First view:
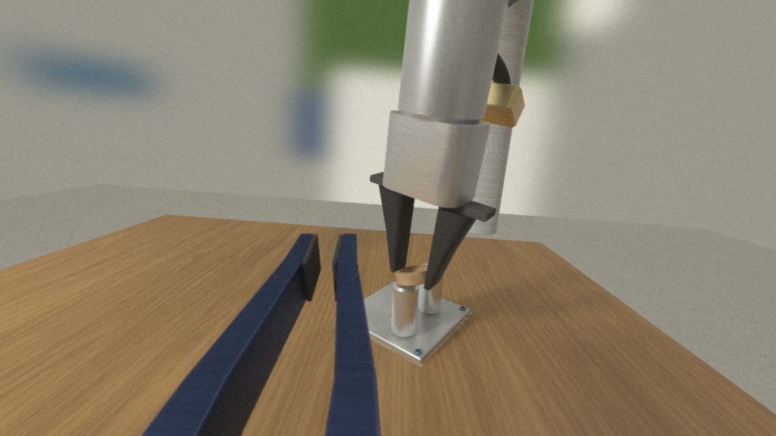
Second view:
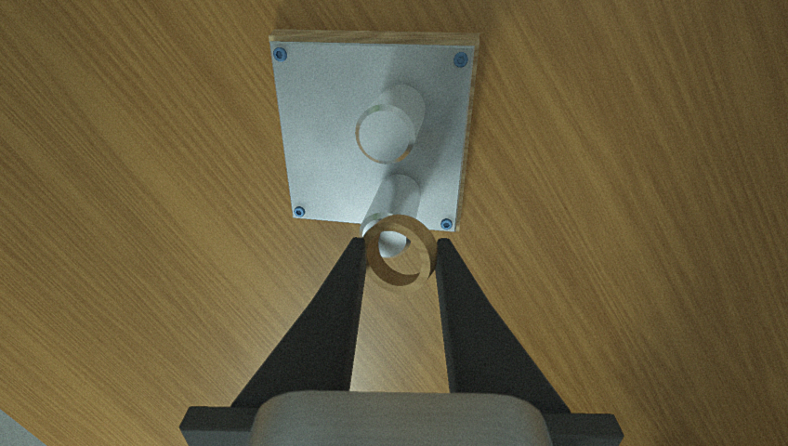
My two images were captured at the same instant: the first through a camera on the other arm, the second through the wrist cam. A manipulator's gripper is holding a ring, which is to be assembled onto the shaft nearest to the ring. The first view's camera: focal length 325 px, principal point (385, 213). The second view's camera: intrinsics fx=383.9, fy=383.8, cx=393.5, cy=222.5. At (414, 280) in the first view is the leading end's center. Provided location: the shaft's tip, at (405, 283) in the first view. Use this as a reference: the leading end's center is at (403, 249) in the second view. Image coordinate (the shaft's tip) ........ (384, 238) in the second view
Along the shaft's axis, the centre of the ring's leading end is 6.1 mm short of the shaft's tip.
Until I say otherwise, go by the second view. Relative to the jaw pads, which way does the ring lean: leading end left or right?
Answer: Right
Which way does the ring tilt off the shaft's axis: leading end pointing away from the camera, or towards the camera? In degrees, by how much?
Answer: Away, 2°
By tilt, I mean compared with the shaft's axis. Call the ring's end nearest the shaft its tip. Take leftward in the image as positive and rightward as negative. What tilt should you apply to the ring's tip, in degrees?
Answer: 17°
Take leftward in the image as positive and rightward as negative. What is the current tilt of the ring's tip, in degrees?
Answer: -17°
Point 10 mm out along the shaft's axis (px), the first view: (406, 273)
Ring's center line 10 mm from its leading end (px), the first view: (413, 269)
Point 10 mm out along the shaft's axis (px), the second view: (379, 250)
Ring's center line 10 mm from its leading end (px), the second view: (393, 259)
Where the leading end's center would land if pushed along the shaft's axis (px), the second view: (405, 241)
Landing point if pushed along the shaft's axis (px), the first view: (414, 287)
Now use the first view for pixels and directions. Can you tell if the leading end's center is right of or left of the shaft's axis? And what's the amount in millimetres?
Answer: Right, 7.6 mm
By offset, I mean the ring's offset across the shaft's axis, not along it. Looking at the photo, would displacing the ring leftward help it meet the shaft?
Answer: Yes
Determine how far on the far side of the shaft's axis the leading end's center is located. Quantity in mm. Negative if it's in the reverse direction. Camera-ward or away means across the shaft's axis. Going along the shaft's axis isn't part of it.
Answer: -5.6
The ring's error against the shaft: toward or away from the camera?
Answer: Toward
